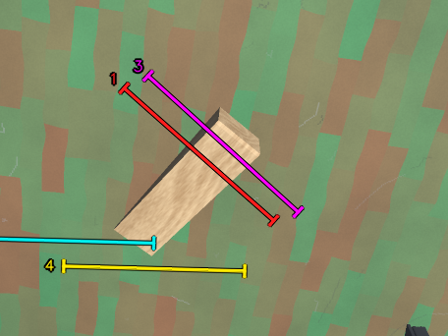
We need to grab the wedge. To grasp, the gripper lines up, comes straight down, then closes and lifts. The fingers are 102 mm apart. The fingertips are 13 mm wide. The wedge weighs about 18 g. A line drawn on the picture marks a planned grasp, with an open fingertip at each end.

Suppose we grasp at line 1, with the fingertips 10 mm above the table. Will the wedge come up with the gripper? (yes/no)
yes
